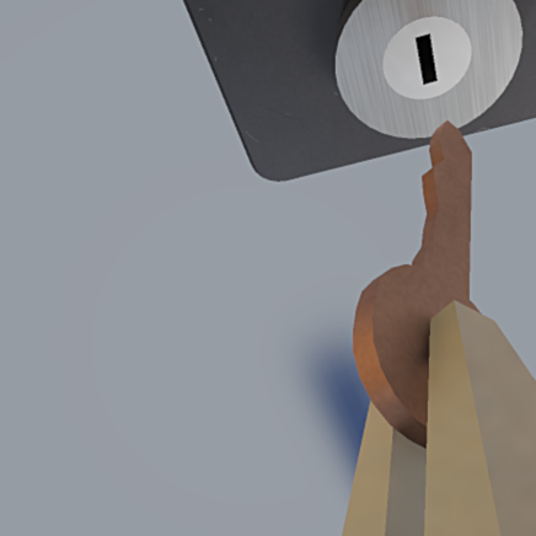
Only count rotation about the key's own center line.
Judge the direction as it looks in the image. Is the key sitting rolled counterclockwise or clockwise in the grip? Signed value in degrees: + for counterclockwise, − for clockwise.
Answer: -4
